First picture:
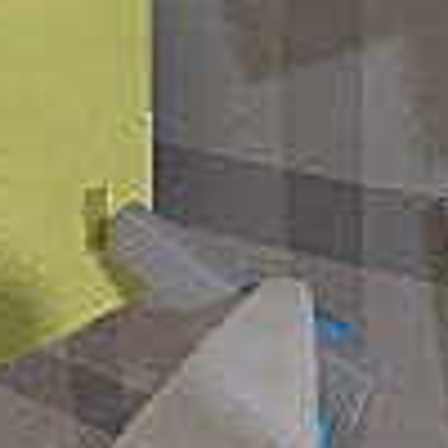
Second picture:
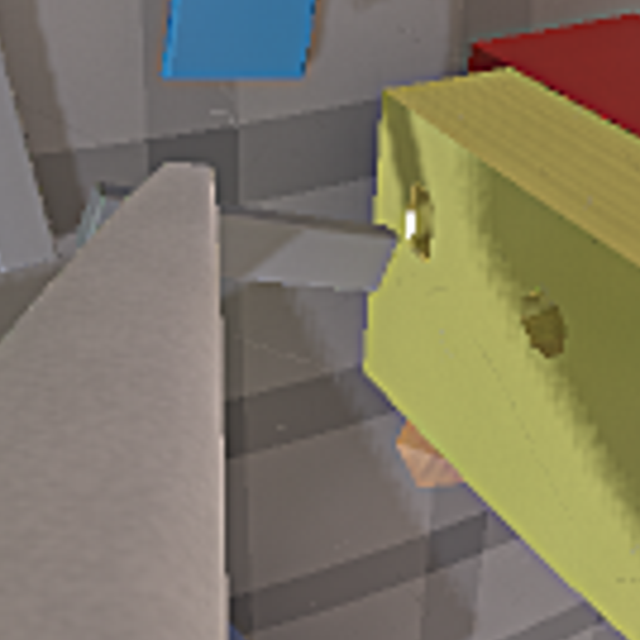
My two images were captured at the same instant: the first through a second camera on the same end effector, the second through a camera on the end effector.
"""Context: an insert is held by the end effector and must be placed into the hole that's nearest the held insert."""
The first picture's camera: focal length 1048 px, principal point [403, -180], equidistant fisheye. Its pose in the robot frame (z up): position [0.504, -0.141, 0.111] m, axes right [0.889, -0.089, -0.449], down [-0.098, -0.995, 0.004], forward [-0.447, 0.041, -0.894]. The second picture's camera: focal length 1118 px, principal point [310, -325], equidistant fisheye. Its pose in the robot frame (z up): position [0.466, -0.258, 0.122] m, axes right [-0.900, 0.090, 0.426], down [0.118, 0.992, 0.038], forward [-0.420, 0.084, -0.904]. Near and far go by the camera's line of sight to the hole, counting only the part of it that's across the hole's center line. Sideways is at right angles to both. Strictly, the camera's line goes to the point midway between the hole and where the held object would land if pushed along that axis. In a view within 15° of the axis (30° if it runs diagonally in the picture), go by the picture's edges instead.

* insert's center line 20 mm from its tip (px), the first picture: [249, 320]
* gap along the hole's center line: 6.2 mm
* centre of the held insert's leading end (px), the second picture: [383, 258]
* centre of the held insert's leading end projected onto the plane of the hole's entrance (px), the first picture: [83, 213]
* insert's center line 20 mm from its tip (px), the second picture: [231, 241]
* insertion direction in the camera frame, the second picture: [0.90, 0.03, 0.43]
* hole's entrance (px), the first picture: [98, 221]
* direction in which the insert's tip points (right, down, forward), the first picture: [-0.83, -0.37, 0.43]
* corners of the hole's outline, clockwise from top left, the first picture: [85, 195], [109, 185], [111, 246], [88, 257]
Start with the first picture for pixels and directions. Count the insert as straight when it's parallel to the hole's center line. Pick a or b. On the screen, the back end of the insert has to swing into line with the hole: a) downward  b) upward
b
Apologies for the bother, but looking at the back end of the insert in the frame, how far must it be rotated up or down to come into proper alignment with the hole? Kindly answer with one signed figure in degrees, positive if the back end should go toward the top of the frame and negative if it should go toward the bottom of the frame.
+17°
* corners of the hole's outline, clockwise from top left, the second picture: [412, 183], [432, 199], [426, 261], [407, 244]
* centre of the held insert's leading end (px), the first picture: [121, 226]
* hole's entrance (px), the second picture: [419, 223]
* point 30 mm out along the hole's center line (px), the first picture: [300, 287]
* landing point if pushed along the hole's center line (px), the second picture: [430, 247]
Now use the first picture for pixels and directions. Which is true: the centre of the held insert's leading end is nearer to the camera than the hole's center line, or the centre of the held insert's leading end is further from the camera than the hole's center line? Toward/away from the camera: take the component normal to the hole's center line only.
nearer
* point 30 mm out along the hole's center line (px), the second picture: [178, 270]
